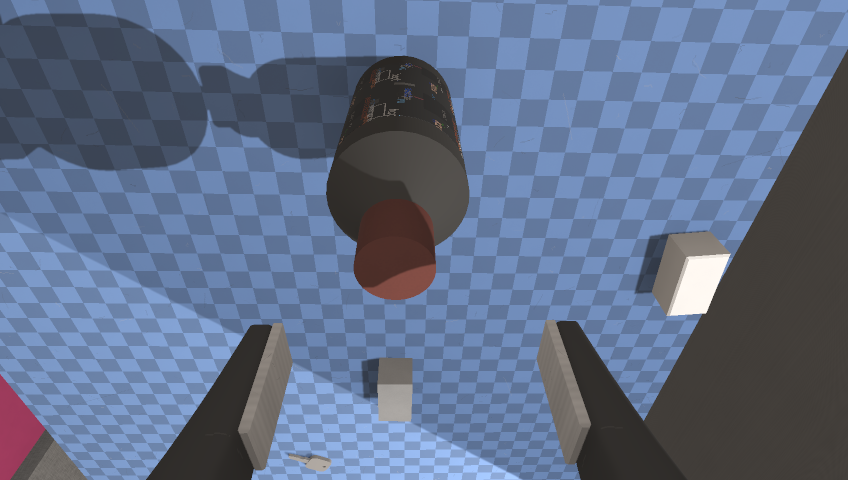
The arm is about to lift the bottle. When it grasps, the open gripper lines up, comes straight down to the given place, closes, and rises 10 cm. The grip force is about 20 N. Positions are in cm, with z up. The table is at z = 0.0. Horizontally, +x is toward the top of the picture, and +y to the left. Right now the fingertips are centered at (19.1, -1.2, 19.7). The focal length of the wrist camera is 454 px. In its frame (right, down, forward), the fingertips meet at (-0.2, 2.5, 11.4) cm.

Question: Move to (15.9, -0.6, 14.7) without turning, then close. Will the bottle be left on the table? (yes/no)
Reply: yes

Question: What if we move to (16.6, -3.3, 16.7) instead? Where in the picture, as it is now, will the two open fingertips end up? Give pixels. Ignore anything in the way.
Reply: (383, 320) and (570, 318)

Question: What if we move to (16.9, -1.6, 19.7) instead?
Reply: (316, 394) and (542, 391)

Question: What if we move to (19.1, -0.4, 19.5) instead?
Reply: (258, 337) and (507, 334)

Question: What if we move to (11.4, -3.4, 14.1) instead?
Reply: (395, 360) and (534, 358)

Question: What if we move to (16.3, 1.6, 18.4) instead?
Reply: (223, 371) and (428, 368)

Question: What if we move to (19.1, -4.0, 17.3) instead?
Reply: (402, 276) and (615, 274)

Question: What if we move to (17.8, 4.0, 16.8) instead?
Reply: (151, 299) and (351, 297)
